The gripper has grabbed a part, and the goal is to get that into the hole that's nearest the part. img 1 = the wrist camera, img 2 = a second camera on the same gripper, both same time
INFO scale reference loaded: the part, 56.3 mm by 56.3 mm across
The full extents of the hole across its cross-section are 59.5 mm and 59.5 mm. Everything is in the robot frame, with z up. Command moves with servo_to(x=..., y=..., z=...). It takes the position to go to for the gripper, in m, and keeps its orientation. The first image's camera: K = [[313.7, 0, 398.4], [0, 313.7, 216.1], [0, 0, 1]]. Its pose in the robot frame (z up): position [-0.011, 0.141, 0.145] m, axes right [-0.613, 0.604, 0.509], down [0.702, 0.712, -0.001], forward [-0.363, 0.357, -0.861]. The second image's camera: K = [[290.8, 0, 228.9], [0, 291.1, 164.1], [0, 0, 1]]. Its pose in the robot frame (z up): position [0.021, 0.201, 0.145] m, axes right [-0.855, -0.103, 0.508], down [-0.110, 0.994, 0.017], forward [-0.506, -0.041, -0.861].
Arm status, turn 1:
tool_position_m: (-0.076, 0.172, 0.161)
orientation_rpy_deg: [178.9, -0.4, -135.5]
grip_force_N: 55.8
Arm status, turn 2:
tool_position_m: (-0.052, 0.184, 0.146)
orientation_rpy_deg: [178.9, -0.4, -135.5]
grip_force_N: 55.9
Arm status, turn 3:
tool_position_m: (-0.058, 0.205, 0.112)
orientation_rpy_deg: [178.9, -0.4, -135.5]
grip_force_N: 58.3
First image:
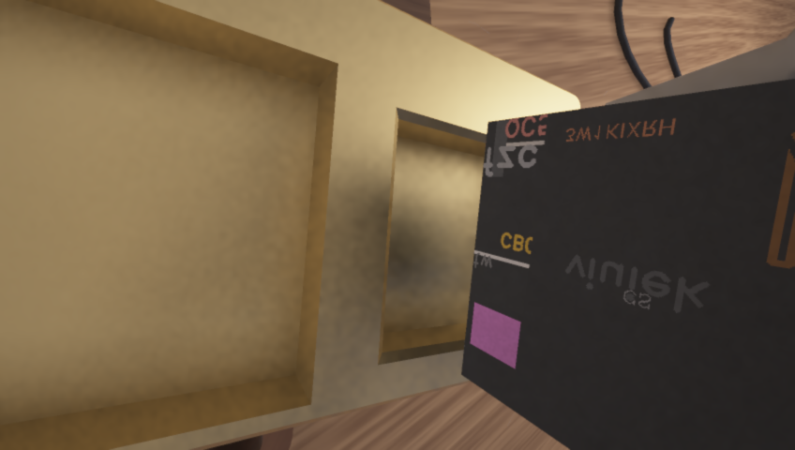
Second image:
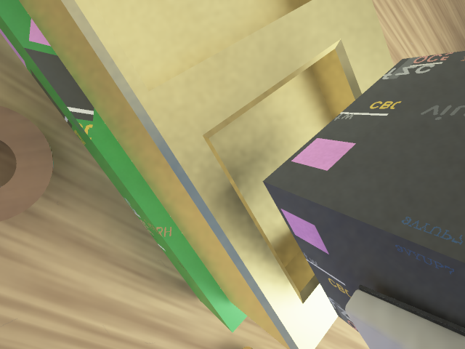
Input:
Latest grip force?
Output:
58.3 N

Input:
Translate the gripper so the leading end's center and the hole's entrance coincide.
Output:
servo_to(x=-0.053, y=0.198, z=0.098)

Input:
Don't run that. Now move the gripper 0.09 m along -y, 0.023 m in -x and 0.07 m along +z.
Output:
servo_to(x=-0.081, y=0.115, z=0.182)
